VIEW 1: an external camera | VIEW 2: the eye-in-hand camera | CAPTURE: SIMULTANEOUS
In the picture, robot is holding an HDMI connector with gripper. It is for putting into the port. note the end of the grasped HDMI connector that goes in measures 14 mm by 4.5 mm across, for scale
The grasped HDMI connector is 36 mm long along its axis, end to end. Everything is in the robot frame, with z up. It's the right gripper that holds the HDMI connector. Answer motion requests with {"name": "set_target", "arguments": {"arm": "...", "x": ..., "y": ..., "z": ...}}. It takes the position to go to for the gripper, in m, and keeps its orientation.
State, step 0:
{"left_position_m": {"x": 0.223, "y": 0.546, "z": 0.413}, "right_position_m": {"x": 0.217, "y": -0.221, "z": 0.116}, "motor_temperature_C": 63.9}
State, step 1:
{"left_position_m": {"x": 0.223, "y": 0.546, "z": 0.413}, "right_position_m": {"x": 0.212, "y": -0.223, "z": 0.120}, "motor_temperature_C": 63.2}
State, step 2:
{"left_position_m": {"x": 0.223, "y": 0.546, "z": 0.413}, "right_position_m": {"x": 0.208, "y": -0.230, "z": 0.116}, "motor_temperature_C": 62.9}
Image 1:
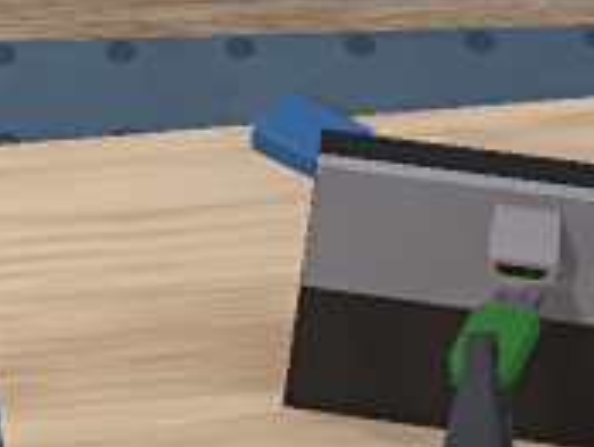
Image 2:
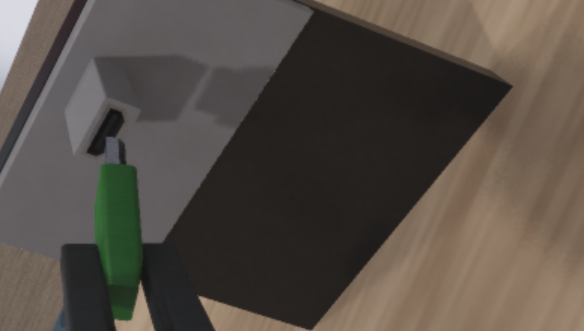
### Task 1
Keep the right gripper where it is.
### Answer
{"name": "set_target", "arguments": {"arm": "right", "x": 0.208, "y": -0.230, "z": 0.116}}
